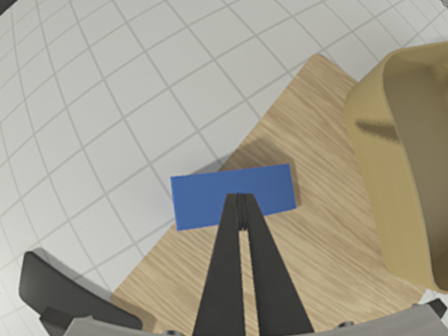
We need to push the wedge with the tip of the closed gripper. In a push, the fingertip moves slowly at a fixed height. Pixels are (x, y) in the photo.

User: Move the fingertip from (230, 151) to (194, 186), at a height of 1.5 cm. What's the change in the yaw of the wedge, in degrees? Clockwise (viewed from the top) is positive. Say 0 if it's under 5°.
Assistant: -20
